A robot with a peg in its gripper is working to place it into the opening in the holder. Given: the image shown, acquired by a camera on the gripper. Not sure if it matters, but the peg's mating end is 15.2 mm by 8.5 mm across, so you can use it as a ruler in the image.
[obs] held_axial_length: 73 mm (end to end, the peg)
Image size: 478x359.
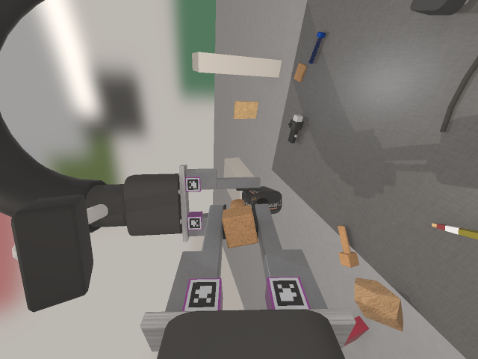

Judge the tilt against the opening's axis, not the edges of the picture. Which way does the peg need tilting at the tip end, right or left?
Left

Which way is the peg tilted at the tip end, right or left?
Right

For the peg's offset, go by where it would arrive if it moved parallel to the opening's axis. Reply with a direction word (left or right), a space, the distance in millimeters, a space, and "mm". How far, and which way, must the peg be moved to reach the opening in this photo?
right 31.0 mm

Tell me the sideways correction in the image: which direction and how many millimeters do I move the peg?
Right, 31.0 mm

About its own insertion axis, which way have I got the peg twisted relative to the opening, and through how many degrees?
Counterclockwise, through 10 degrees.

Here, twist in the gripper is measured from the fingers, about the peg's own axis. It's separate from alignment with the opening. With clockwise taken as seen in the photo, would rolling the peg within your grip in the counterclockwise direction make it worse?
Yes
